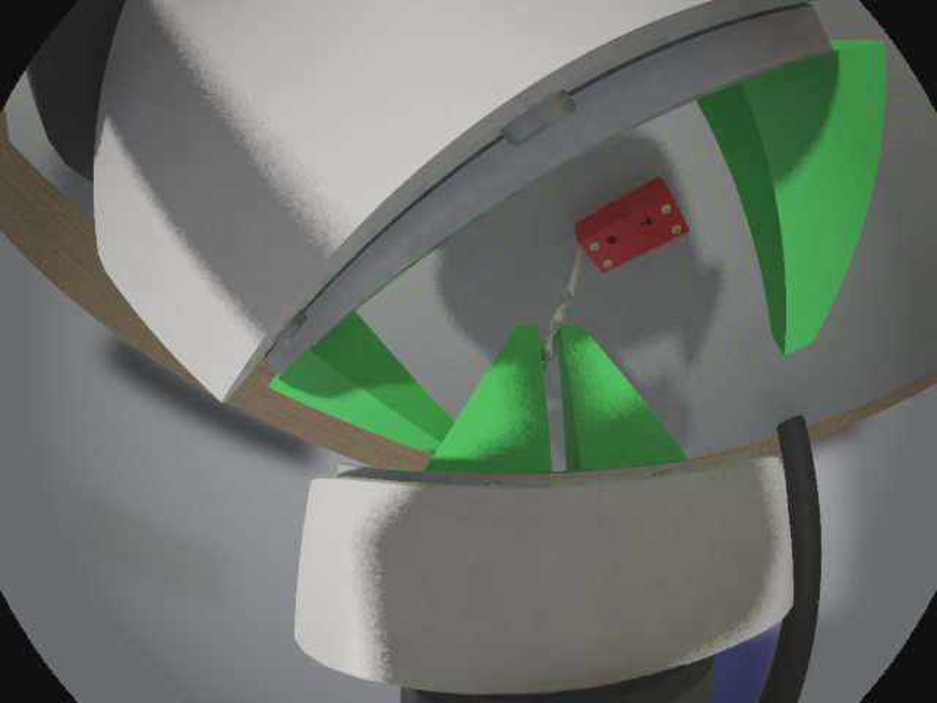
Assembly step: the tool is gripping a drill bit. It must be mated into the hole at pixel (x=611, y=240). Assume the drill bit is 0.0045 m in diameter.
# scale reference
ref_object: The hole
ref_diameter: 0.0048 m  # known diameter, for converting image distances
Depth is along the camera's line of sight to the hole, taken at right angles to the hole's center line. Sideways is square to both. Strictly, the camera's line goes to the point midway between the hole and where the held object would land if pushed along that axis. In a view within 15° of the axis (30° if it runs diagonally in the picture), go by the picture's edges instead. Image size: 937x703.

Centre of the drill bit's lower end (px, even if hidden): [579, 251]
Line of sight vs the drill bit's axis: 38.3°
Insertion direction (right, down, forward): [0.13, -0.84, 0.54]
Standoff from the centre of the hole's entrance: 19 mm
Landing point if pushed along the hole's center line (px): [574, 223]

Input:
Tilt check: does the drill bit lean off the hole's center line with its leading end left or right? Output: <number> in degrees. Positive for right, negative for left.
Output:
+15.4

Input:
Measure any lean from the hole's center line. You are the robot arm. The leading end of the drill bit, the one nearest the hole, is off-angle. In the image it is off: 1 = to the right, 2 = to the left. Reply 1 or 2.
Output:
1

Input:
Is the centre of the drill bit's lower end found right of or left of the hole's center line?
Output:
Left

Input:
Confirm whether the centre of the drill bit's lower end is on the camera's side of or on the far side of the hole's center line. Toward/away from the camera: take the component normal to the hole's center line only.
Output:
Camera's side
